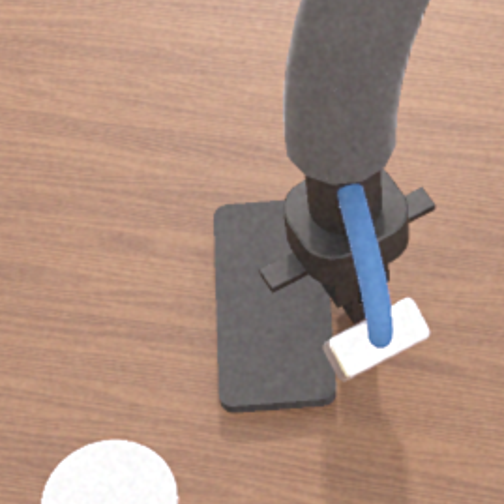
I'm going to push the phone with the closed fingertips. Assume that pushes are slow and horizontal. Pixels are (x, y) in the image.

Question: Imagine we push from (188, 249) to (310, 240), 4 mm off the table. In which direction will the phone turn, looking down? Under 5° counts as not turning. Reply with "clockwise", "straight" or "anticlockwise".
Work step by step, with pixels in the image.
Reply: In the image, it goes mostly right.
The center of mass is at (273, 302).
The push's line passes above the center of mass.
Pushing right, above the center of mass, turns it clockwise.
Answer: clockwise
